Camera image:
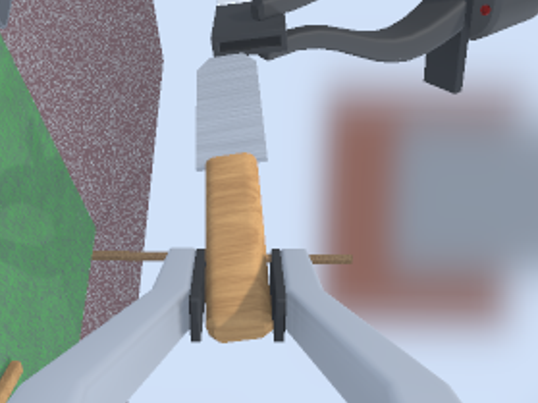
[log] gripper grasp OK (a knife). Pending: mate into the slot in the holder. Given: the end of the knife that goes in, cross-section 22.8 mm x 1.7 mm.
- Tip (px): (226, 56)
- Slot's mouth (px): (249, 44)
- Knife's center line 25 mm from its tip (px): (227, 92)
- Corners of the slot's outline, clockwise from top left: (217, 43), (280, 35), (281, 45), (219, 52)
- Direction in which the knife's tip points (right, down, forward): [-0.06, -0.76, 0.64]
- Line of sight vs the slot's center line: 19.7 deg
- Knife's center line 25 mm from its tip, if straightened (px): (223, 83)

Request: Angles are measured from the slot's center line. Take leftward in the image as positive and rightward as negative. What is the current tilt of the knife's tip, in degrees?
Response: 4.4°

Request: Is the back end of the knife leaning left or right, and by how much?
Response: Right, 4.4°

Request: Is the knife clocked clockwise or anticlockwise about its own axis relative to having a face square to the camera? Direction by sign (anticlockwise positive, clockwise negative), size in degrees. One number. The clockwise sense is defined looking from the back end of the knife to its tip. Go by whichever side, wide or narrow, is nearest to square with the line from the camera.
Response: 7.6

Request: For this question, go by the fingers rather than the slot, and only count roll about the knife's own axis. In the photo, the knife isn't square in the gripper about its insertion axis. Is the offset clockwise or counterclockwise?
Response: Counterclockwise

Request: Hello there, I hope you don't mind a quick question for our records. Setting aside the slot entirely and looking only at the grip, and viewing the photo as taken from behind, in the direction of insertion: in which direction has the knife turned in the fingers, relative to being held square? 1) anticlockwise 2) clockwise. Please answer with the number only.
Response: 1

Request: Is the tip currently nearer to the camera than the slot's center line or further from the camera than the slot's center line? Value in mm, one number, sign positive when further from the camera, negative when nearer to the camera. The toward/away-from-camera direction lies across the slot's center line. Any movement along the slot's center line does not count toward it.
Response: 2.6

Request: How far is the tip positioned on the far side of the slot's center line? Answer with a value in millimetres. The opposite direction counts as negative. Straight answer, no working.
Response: 2.6

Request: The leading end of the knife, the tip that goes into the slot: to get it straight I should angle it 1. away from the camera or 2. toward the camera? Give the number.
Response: 1

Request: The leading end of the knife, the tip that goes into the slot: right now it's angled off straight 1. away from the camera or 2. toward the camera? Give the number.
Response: 2
